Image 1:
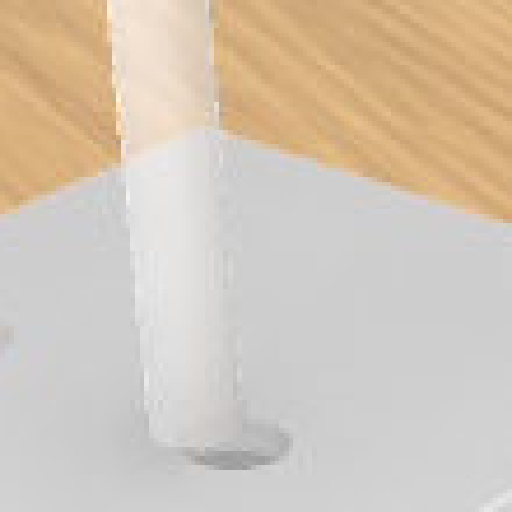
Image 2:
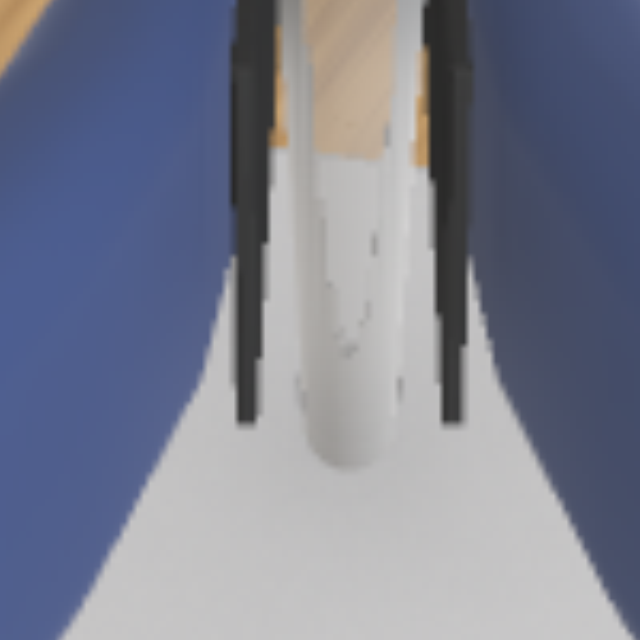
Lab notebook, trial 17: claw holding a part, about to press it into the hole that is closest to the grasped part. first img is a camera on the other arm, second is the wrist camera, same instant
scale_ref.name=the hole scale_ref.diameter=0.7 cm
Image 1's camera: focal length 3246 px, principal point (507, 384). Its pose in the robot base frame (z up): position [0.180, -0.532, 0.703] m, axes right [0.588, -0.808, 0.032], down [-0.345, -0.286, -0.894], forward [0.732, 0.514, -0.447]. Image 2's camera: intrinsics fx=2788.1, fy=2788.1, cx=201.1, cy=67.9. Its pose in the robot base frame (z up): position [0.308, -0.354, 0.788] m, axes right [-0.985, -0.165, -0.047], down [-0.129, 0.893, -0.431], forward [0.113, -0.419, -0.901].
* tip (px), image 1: (197, 428)
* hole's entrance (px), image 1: (235, 443)
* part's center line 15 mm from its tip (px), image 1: (176, 205)
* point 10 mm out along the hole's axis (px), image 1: (234, 298)
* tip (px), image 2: (349, 426)
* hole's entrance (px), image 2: (348, 389)
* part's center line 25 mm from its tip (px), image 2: (349, 328)
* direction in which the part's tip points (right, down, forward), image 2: [0.05, 0.35, 0.94]
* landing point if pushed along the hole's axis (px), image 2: (349, 428)
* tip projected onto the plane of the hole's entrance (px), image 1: (198, 433)

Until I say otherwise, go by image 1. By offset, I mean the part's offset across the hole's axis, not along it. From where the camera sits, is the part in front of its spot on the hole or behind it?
behind

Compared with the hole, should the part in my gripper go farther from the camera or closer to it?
It should go closer to the camera.

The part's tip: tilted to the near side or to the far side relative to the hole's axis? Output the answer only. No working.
near side

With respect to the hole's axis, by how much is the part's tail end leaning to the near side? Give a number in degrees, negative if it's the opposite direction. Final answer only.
-3

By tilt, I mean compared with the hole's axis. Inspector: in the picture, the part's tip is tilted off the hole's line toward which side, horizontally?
Right

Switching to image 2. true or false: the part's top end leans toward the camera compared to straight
true
